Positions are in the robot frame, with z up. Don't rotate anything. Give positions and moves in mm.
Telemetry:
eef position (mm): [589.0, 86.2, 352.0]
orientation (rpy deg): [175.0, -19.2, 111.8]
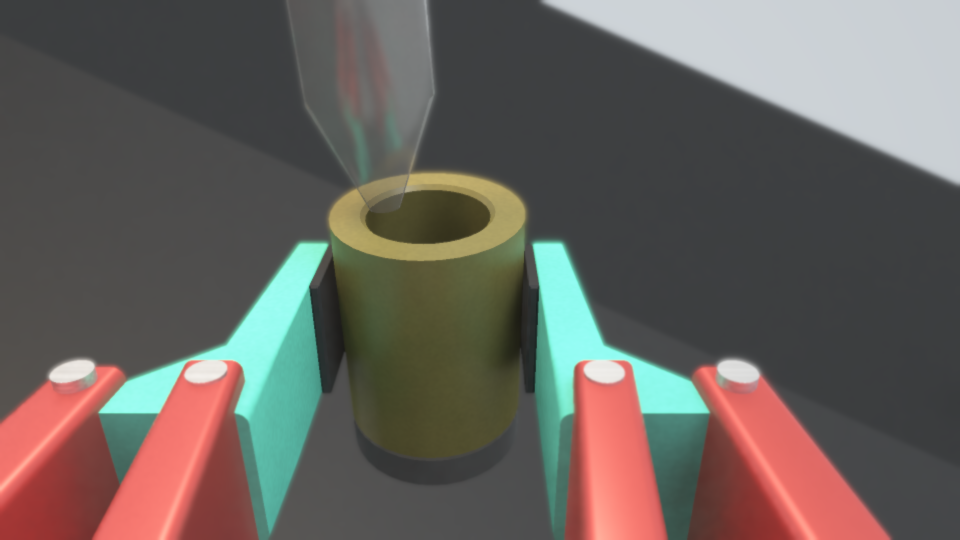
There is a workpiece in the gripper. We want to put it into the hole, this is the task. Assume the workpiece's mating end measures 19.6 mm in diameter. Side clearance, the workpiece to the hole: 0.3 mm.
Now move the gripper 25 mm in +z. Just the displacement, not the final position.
[0.0, 0.0, 25.0]
